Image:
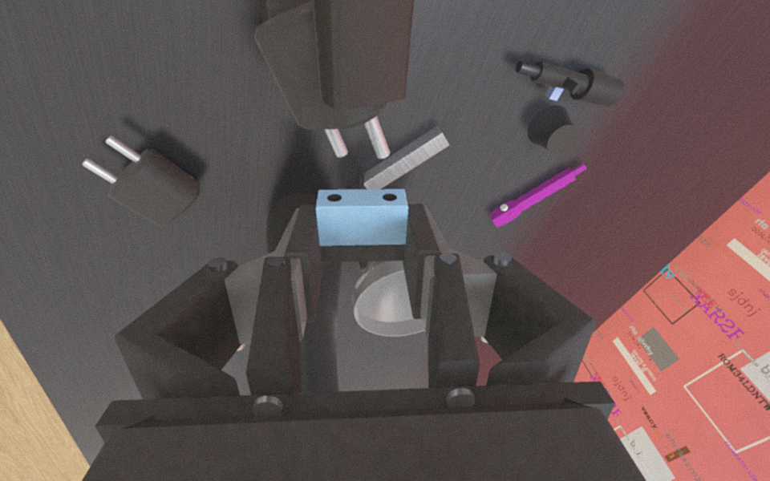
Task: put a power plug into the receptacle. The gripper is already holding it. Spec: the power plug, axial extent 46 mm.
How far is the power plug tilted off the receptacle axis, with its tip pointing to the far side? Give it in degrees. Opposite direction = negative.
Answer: 1

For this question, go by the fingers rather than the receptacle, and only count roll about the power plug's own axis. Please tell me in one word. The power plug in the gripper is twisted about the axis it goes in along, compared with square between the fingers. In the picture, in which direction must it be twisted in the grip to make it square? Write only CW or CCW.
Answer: CW

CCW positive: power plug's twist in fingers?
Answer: +26°

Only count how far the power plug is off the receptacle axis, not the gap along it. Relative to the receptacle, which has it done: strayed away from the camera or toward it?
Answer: away

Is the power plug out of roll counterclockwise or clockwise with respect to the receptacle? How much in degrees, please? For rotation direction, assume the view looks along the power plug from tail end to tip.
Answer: Clockwise, 37°

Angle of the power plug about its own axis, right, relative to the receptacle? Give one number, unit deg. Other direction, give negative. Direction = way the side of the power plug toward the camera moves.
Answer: -37

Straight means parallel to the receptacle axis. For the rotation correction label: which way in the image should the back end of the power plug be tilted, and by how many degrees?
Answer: Right, 20°

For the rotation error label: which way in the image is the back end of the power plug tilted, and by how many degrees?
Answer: Left, 20°
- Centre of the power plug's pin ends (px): x=362, y=155
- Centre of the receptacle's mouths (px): x=362, y=197
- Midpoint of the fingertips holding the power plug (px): x=330, y=77
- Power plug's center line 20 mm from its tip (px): x=339, y=100
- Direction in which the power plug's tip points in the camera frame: [0.32, 0.72, 0.61]
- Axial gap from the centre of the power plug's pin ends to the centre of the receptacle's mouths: 11 mm
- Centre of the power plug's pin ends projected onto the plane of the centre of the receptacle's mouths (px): x=362, y=184
